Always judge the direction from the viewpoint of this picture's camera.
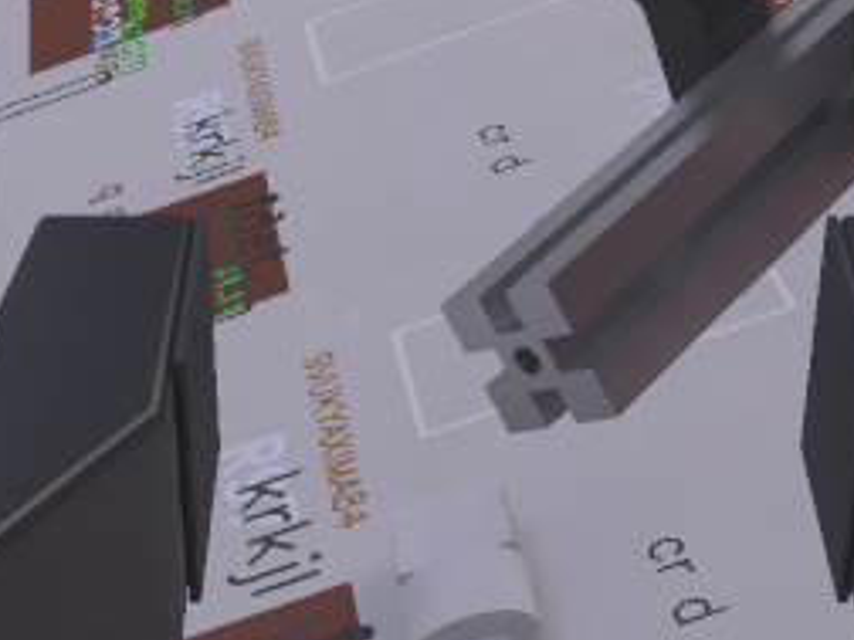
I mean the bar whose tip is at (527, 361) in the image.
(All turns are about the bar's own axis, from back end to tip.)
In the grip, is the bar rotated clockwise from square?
No
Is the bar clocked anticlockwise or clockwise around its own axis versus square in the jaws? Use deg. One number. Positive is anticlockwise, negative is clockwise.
17.6
